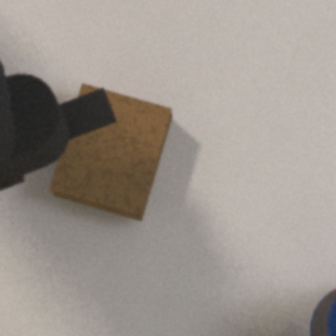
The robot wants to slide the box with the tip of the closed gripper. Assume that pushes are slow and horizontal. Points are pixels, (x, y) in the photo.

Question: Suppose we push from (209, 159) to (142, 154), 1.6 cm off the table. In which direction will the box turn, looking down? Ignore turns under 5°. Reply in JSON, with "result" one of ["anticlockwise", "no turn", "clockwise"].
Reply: {"result": "no turn"}
